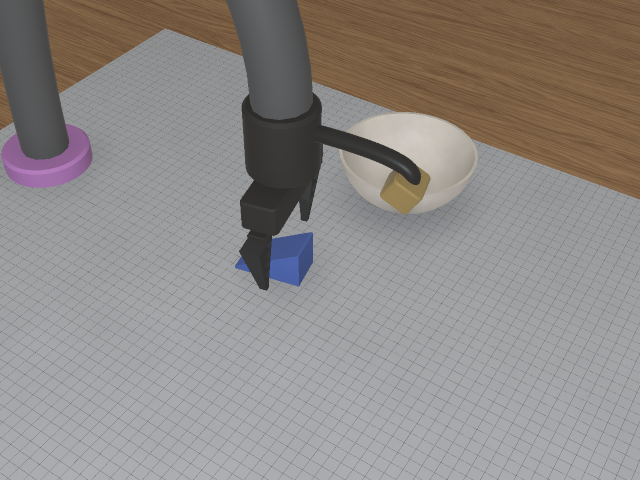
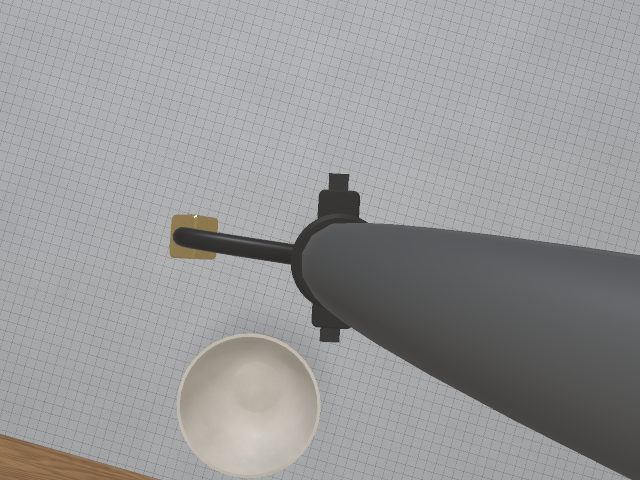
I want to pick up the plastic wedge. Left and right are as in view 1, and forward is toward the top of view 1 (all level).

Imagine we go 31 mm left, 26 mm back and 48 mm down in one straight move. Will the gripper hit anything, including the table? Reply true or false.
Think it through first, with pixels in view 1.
Path of the gripper's tip: [285, 252] to [251, 309]
Height above the table: 21 mm to -27 mm
After 28 mm, a finger hits the table at [252, 314].
Answer: true
